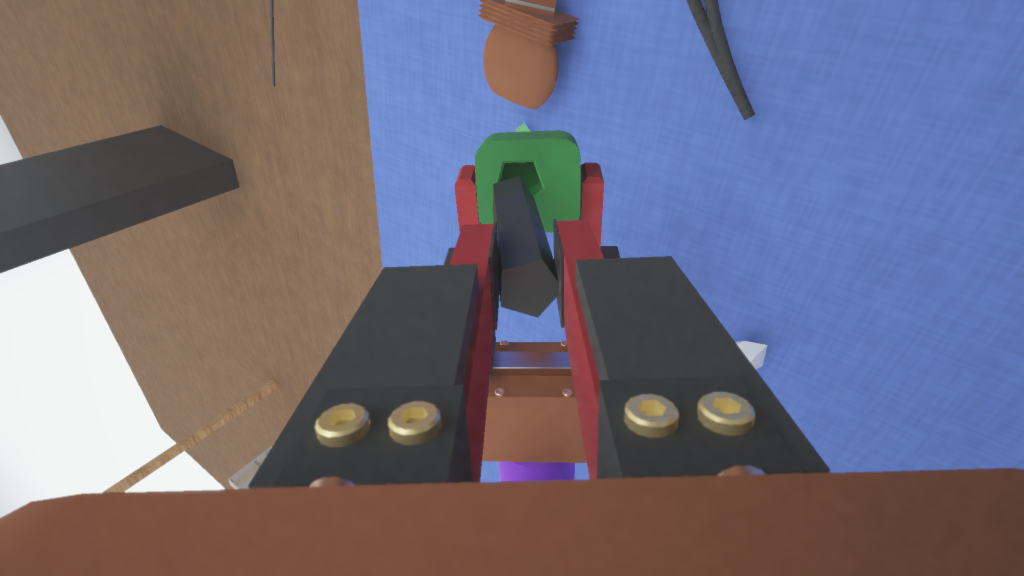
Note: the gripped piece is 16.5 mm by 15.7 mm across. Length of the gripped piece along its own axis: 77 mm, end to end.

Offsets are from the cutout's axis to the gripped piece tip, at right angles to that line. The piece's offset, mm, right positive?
-2.7 mm
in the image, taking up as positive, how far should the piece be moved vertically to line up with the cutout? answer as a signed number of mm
+3.3 mm
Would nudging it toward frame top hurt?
No
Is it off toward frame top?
No
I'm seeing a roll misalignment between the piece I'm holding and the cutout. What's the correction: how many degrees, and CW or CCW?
13° CW
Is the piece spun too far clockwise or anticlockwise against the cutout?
anticlockwise
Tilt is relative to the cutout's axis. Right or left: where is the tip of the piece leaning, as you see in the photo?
left
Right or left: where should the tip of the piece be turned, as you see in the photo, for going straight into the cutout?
right
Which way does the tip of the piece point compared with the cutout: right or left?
Left
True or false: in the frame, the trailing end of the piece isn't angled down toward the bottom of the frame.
False
